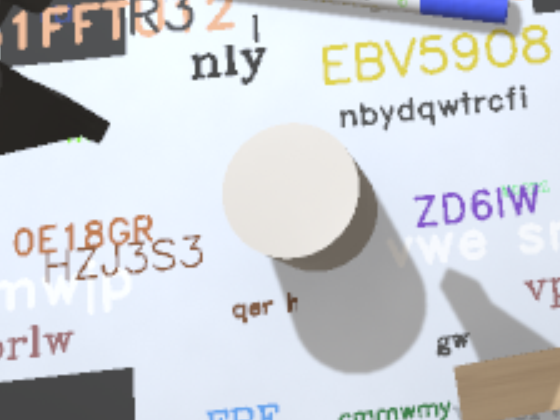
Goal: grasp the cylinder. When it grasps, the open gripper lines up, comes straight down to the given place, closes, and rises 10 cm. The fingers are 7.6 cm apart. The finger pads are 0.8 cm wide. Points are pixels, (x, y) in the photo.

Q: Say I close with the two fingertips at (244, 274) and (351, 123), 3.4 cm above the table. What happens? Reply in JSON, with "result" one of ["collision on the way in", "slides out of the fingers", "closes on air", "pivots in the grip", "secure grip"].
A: {"result": "secure grip"}
